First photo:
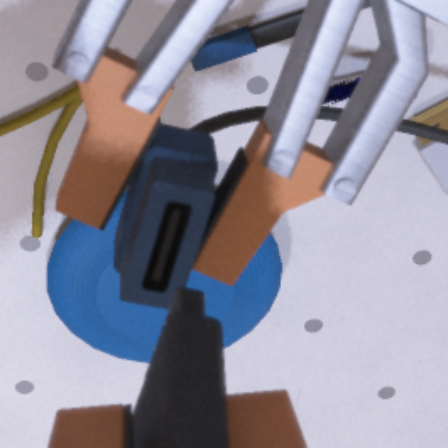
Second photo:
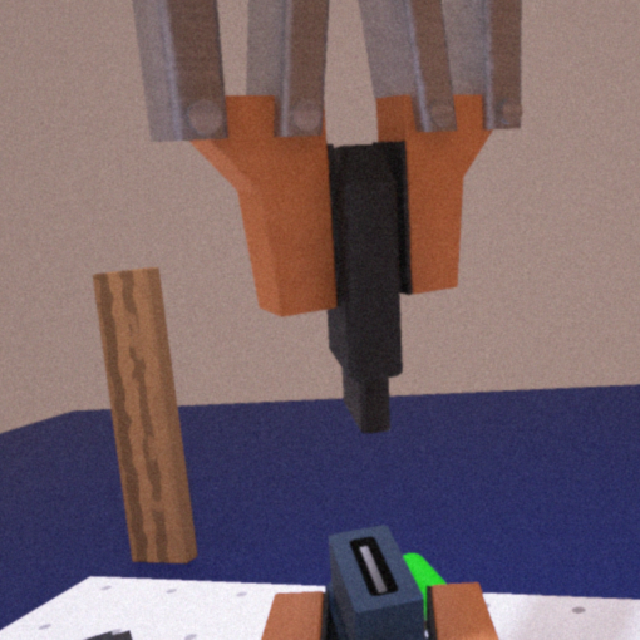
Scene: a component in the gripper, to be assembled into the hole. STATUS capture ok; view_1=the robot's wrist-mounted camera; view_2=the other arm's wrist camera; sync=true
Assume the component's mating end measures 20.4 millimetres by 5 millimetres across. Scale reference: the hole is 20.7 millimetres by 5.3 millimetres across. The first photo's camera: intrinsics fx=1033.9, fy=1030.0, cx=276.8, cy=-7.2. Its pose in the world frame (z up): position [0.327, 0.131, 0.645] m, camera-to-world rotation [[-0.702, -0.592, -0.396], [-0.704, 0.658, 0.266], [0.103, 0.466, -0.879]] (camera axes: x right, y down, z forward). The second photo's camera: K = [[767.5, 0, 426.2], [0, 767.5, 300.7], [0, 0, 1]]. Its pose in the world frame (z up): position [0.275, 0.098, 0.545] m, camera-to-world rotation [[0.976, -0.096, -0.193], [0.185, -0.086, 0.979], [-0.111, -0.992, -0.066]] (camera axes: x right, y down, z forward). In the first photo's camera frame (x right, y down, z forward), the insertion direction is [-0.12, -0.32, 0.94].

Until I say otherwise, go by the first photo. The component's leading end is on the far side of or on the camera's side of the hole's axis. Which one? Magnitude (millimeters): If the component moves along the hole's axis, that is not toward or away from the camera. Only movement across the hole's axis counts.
2 mm to the camera's side
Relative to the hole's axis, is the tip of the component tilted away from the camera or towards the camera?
towards
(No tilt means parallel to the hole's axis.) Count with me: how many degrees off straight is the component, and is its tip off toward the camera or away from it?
2 degrees, toward the camera.
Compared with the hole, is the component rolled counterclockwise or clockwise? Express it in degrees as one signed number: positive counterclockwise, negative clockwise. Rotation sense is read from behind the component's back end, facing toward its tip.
-2
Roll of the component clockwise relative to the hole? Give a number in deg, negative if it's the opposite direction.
2
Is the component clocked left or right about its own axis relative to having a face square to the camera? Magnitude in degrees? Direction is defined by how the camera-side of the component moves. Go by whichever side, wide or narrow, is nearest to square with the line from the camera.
17 deg right
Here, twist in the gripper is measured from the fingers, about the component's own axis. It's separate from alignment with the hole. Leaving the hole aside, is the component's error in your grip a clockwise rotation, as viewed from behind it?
Yes
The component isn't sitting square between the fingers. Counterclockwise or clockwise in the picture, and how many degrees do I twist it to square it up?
Counterclockwise, 19°
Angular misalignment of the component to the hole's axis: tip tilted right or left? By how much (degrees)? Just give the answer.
2 deg right
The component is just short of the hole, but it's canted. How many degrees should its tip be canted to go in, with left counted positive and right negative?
+2°
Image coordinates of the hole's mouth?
x=166, y=247
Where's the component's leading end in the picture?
x=174, y=336
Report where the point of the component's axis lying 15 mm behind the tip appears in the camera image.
x=174, y=399
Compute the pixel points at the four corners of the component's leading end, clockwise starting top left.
x=177, y=284, x=206, y=290, x=171, y=385, x=142, y=379
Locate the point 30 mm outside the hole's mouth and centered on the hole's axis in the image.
x=170, y=344
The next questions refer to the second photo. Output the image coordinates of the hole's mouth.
x=372, y=564
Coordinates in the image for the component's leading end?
x=365, y=415
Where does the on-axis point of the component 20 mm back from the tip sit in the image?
x=360, y=304
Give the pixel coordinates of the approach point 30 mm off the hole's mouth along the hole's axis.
x=363, y=413
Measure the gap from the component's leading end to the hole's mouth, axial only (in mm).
30
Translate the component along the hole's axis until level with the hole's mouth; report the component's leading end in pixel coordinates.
x=374, y=569
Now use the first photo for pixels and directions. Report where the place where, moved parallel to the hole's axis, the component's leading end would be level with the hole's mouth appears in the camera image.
x=169, y=239
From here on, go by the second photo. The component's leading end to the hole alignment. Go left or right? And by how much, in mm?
0 mm
